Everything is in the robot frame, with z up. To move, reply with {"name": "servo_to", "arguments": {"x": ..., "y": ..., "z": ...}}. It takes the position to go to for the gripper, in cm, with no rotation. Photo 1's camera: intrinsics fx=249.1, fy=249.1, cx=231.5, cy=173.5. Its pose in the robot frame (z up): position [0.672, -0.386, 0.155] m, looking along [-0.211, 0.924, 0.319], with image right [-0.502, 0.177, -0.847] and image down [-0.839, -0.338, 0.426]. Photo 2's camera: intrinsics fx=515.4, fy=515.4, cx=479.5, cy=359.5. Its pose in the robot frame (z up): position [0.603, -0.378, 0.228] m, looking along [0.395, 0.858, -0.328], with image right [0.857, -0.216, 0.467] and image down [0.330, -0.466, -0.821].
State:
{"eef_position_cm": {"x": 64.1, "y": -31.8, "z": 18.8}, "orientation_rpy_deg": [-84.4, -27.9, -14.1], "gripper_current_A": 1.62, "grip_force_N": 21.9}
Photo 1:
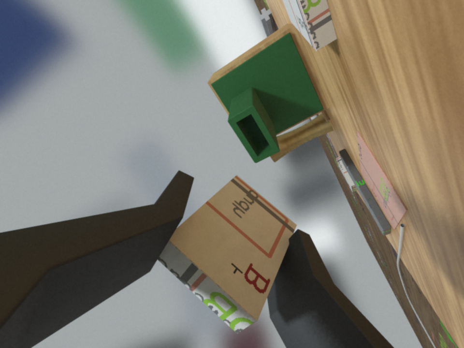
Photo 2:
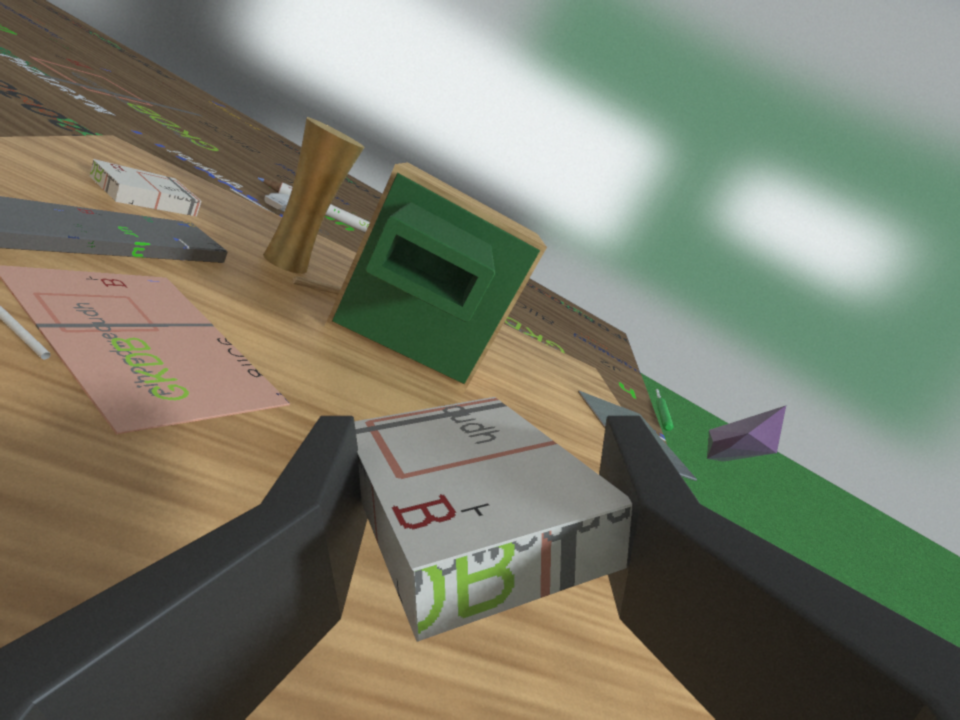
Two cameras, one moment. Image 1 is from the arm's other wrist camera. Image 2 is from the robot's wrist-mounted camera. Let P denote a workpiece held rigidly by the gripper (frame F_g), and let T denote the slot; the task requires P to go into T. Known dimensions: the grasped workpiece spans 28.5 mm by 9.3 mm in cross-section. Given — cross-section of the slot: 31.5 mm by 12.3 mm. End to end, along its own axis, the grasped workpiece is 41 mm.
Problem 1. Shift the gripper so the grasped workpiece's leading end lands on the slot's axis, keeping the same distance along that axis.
{"name": "servo_to", "arguments": {"x": 63.1, "y": -31.5, "z": 19.3}}
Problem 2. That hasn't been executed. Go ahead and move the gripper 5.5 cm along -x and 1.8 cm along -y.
{"name": "servo_to", "arguments": {"x": 58.6, "y": -33.6, "z": 18.8}}
